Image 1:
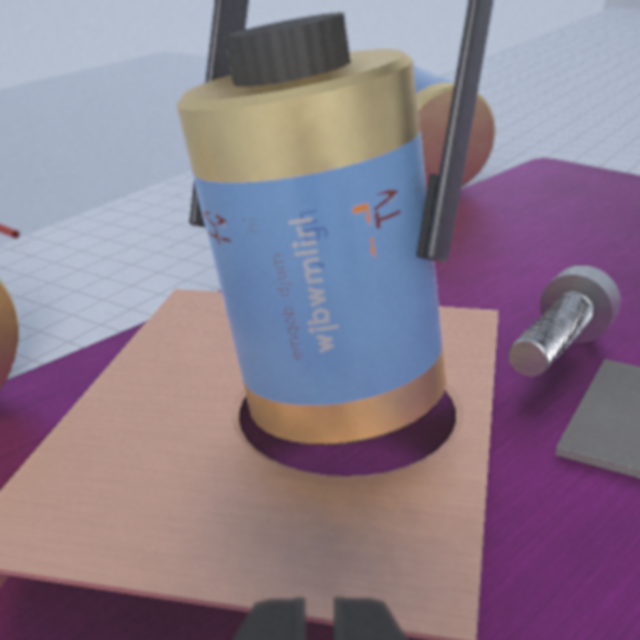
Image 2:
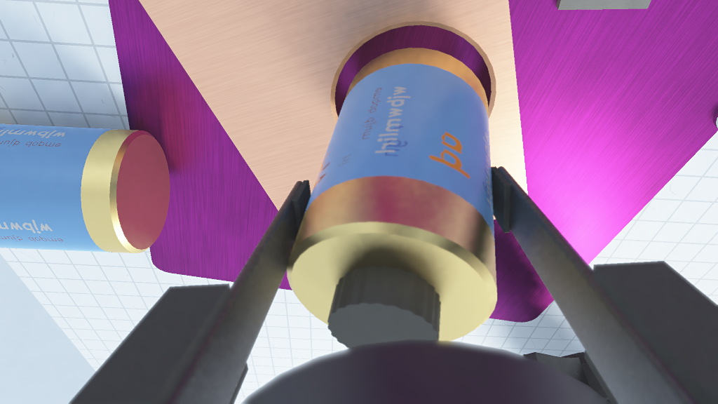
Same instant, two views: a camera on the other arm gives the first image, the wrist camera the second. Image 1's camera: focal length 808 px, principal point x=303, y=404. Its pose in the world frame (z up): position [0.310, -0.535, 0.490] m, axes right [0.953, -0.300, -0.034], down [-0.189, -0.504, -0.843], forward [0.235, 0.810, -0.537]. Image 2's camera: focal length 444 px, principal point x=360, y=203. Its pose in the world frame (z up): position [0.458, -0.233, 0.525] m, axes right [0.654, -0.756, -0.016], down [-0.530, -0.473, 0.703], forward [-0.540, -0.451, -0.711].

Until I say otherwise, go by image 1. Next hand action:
Tilt the grasped component's back end 8° right and 3° toward the camera, pivoting on its leading end. Then slide it straight in.
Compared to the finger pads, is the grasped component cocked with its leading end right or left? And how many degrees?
right, 9°
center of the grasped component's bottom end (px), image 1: x=347, y=394
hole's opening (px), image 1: x=346, y=407
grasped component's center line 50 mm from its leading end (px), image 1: x=322, y=248
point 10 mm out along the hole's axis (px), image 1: x=346, y=381
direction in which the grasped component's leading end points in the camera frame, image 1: [0.18, 0.86, 0.48]
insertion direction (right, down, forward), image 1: [0.03, 0.84, 0.54]
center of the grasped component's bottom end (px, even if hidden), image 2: x=415, y=112
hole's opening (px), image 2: x=412, y=102
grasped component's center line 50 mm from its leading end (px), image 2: x=403, y=187
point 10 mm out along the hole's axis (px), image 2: x=413, y=114
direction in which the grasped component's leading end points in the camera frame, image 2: [0.17, -0.71, 0.68]
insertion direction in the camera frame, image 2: [0.02, -0.70, 0.71]
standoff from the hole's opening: 6.0 mm
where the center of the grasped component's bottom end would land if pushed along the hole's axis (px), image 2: x=414, y=105
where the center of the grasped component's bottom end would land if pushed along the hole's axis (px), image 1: x=347, y=410
